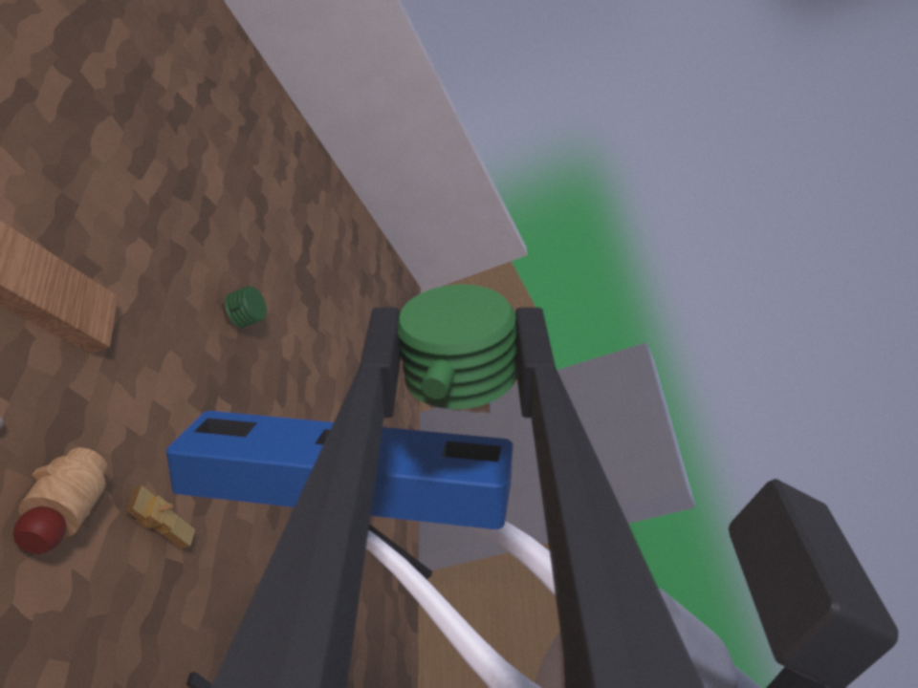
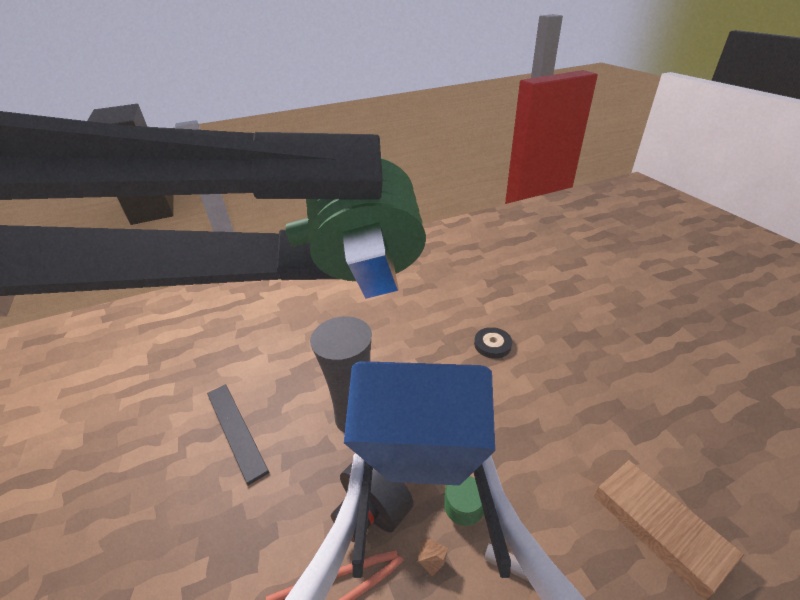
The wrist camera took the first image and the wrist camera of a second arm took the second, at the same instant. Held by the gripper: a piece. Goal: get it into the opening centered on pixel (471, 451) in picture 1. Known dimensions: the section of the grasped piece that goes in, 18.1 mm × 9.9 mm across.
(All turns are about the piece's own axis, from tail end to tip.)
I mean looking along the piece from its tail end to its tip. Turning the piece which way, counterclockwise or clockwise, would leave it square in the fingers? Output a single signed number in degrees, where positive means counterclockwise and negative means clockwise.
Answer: +15
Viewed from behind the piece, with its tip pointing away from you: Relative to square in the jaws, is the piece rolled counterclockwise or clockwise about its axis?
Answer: Clockwise
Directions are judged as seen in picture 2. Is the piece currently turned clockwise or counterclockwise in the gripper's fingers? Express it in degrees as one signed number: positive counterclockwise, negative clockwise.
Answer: +15
